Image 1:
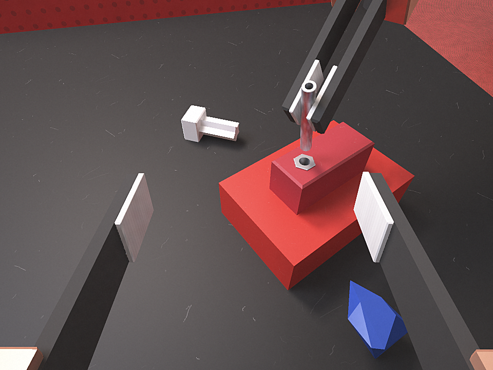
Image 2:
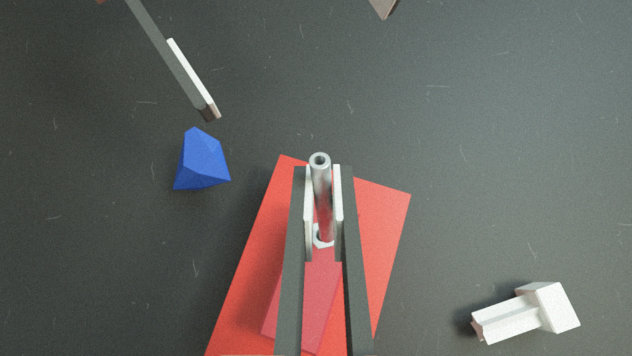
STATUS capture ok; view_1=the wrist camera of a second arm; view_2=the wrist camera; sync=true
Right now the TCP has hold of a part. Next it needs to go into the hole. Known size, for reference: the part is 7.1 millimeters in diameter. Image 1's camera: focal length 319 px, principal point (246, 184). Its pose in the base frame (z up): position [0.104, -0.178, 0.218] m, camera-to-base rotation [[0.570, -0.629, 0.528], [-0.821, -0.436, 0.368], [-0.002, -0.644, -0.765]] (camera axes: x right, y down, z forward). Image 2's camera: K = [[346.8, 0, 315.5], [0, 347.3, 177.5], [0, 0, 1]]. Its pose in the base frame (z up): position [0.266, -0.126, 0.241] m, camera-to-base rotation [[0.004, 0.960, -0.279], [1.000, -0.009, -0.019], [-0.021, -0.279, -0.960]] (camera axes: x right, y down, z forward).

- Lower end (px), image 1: (305, 146)
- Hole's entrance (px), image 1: (304, 161)
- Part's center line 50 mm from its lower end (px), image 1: (308, 95)
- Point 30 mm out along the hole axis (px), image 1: (311, 125)
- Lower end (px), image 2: (327, 236)
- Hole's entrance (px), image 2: (323, 234)
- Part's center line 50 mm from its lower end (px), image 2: (320, 172)
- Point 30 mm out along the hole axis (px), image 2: (323, 225)
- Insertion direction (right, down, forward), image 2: [0.02, 0.28, 0.96]
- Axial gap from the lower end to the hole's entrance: 11 mm
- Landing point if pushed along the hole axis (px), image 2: (327, 238)
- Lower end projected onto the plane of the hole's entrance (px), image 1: (303, 158)
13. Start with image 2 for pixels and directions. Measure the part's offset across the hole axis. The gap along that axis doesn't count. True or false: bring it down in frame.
False
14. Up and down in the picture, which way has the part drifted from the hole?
Down
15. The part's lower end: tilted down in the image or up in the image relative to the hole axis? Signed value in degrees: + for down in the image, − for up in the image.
19
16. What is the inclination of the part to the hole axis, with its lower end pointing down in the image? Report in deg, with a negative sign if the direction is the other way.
19
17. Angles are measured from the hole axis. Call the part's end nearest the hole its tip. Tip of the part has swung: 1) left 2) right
2
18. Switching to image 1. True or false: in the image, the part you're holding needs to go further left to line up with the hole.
False
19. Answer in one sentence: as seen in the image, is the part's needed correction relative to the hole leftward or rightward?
Its needed correction is rightward.
